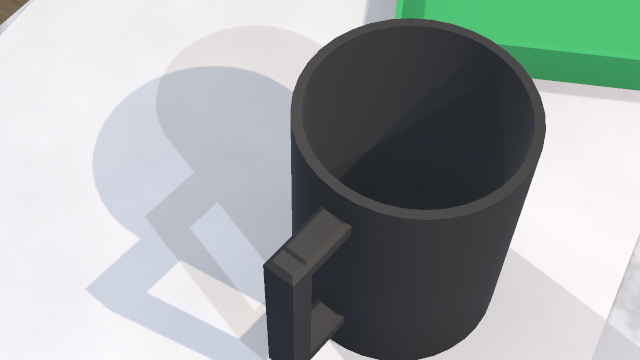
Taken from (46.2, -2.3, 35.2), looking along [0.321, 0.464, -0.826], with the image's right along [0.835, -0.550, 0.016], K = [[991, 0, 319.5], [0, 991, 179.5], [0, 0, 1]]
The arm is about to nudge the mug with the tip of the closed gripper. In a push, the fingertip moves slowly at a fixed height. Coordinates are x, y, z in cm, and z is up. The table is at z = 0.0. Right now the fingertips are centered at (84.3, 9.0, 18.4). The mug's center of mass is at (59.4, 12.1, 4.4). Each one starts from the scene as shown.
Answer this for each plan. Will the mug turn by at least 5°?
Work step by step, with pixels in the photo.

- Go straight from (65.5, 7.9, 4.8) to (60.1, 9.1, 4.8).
Center of mass: (392, 220)
Path: (596, 220) to (458, 265)
Looking along the push, its line passes 2.7 cm left of the center of mass.
Pushing on the left turns it clockwise.
Answer: Yes.

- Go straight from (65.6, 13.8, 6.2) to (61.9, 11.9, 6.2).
Center of mass: (392, 220)
Path: (501, 88) to (454, 166)
Looking along the push, its line passes 1.2 cm left of the center of mass.
Pushing on the left turns it clockwise.
Answer: Yes.

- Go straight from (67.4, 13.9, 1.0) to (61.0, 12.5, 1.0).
Center of mass: (392, 220)
Path: (512, 147) to (412, 240)
The line of the push goes through the center of mass.
That leaves almost no lever to turn it.
Answer: No.

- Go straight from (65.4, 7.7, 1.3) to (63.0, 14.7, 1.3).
Center of mass: (392, 220)
Path: (575, 272) to (419, 175)
Looking along the push, its line passes 4.2 cm right of the center of mass.
Pushing on the right turns it counterclockwise.
Answer: Yes.
